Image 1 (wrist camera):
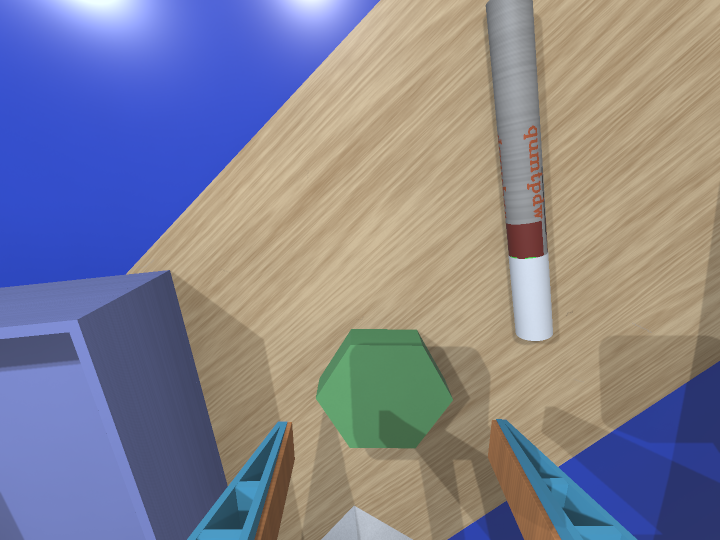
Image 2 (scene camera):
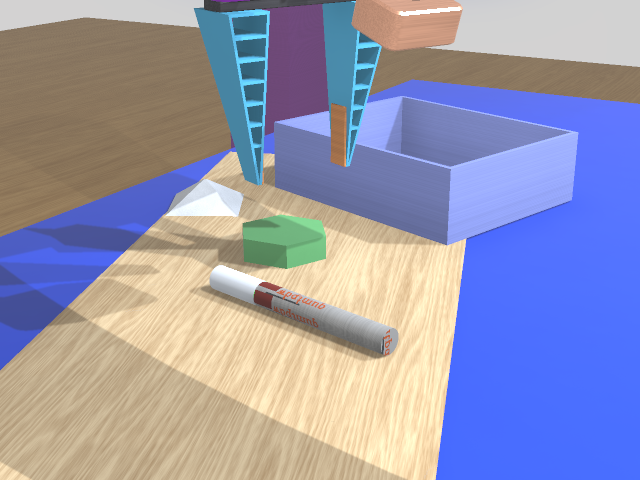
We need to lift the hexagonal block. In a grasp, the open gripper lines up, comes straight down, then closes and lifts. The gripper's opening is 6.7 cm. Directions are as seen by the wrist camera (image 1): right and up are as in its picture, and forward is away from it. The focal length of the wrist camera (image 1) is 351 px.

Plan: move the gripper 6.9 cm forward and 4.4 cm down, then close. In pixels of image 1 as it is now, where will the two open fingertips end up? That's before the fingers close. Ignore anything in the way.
[317, 459] and [441, 458]

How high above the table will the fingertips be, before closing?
0.9 cm

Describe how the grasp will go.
The fingers miss it, and close on air.
